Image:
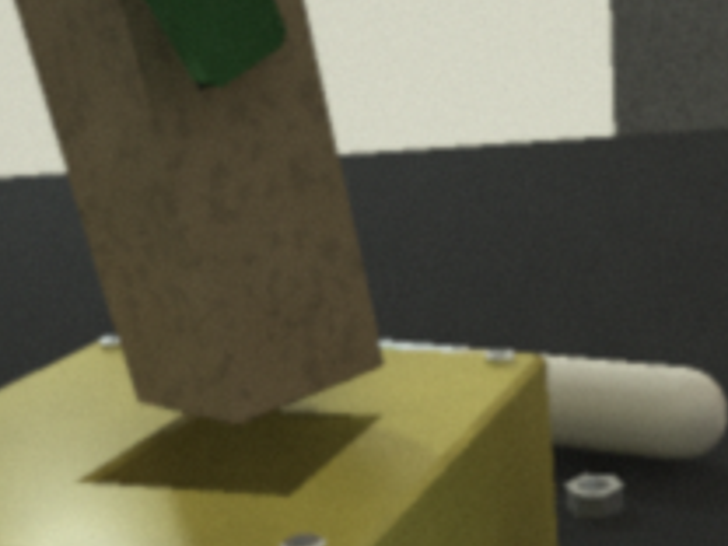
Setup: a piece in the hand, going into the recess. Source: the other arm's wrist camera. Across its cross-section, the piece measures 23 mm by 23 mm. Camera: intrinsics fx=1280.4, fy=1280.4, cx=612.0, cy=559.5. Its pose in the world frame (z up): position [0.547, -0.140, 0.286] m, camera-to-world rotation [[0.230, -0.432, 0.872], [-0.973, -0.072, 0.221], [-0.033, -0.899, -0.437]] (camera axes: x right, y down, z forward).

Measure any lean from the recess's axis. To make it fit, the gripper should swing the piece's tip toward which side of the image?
Left

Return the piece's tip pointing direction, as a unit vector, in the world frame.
[0.02, -0.10, -0.99]

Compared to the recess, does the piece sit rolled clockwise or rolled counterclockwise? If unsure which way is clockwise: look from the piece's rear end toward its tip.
clockwise

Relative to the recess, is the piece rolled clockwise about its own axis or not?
yes

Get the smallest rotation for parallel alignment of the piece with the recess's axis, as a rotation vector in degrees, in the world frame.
[6, 1, 0]

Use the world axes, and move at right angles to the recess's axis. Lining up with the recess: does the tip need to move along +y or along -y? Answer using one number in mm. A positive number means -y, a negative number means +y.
+0.2

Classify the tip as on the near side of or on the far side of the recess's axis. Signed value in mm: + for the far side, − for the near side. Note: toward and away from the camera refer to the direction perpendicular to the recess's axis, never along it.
+7.4

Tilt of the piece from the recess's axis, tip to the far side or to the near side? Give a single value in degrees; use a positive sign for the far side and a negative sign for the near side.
-2

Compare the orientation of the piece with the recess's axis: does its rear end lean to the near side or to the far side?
far side

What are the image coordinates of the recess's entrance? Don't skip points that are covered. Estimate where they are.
(237, 447)

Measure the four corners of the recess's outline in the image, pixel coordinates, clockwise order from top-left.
(85, 480), (197, 408), (375, 417), (285, 493)

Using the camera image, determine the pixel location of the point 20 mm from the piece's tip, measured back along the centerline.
(221, 232)

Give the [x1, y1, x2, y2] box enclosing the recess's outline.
[85, 408, 375, 493]

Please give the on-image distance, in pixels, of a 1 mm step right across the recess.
8.2

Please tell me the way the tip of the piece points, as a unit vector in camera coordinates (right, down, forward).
[0.13, 0.89, 0.43]

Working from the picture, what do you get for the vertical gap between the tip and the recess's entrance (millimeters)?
5.3 mm

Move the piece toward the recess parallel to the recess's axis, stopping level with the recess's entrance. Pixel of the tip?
(267, 424)

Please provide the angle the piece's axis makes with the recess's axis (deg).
6°
